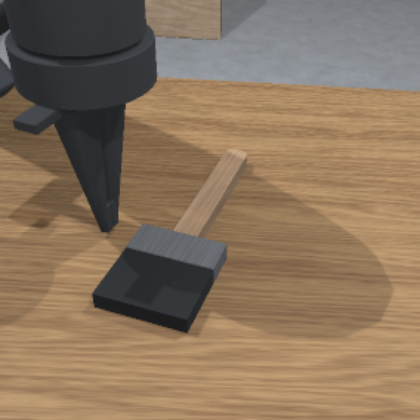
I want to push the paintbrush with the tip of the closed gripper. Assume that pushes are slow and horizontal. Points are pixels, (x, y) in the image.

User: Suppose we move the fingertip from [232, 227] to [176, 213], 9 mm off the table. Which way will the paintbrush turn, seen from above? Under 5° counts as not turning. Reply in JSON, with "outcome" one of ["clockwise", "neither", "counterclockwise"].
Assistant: {"outcome": "counterclockwise"}

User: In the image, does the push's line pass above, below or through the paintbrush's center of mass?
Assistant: Above it

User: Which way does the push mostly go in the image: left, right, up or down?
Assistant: left
